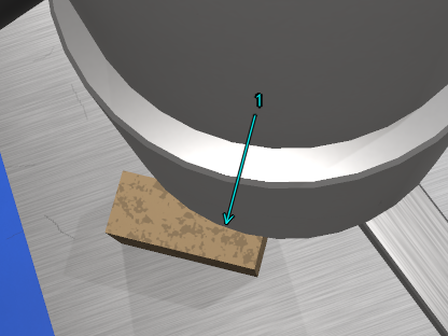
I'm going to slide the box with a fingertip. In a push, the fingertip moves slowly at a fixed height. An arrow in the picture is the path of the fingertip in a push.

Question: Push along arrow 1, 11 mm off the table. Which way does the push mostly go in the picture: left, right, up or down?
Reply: down

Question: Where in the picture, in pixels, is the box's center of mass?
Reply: (192, 225)

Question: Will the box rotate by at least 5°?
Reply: Yes
